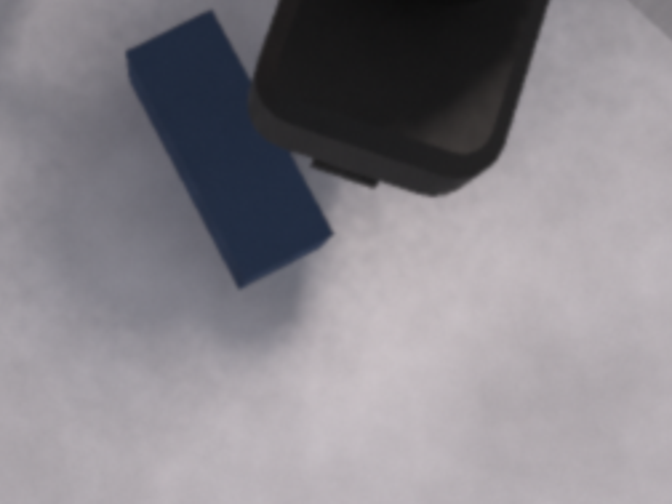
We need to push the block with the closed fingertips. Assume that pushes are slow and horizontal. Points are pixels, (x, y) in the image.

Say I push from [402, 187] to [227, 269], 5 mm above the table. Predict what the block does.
It slides, and turns clockwise by about 45° (seen from above).
